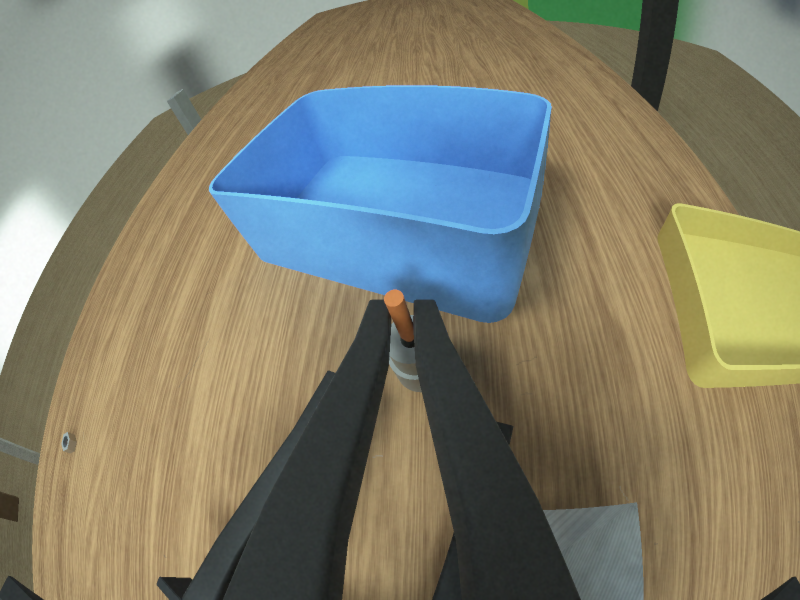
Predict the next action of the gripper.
It's lined up and straight, so push it straight in.
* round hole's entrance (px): (410, 338)
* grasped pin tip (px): (409, 336)
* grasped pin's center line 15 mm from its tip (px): (402, 319)
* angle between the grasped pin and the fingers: 57°
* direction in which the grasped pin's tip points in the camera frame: [0.19, 0.52, 0.83]
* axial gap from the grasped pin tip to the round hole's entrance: 2.9 mm
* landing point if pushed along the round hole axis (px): (410, 339)
